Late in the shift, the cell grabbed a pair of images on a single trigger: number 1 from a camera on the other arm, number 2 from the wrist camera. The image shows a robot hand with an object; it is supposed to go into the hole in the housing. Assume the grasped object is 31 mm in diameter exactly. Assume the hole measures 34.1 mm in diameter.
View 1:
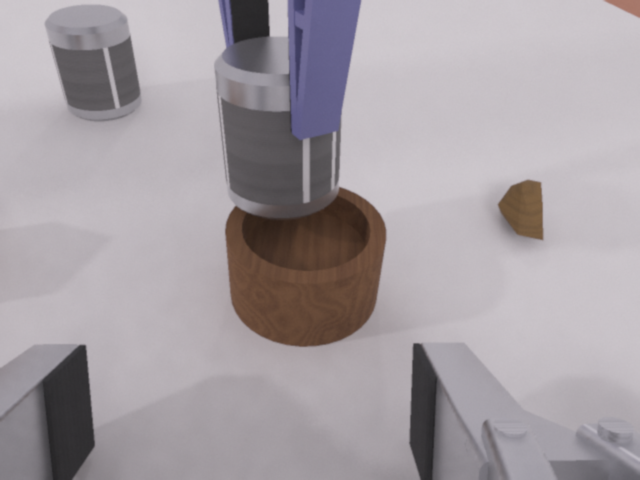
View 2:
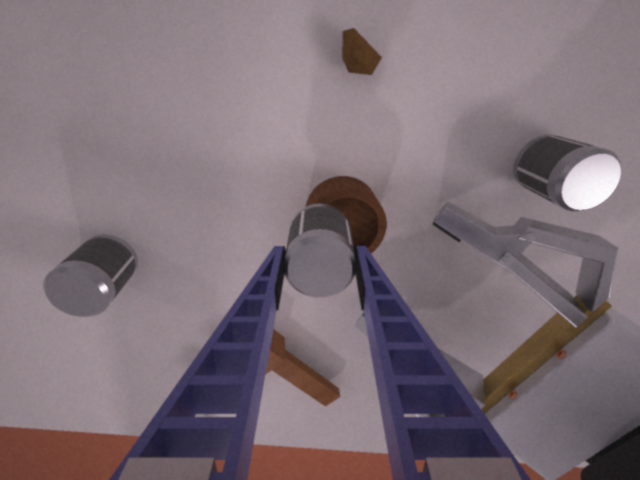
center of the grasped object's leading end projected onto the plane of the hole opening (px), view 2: (319, 228)
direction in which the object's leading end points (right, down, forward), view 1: [-0.01, 0.80, 0.60]

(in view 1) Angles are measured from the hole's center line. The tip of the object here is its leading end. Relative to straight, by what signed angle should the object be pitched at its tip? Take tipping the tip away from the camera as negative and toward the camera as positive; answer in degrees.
-3°

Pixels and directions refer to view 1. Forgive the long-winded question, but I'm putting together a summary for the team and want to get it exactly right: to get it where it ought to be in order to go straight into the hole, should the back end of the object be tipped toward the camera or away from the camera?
Toward
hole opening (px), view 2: (346, 228)

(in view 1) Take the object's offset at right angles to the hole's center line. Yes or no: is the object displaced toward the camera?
No

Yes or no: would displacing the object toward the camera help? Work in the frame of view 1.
Yes
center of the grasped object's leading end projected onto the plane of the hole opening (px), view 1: (283, 197)

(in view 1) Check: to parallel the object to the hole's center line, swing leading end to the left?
yes

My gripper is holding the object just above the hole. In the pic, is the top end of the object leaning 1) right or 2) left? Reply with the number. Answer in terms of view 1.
2
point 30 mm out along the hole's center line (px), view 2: (355, 256)
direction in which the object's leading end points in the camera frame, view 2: [0.00, -0.46, 0.89]
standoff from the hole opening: 1.8 mm
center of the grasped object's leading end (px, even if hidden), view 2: (319, 230)
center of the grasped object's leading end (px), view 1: (283, 192)
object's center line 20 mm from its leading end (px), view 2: (319, 248)
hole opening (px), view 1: (306, 226)

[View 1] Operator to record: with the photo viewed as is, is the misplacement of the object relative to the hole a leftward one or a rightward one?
Leftward

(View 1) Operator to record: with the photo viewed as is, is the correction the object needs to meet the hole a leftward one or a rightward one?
Rightward
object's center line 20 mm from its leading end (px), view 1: (281, 126)

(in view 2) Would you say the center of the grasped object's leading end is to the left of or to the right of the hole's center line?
left

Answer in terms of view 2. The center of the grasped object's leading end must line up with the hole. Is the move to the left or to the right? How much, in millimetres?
13.9 mm right
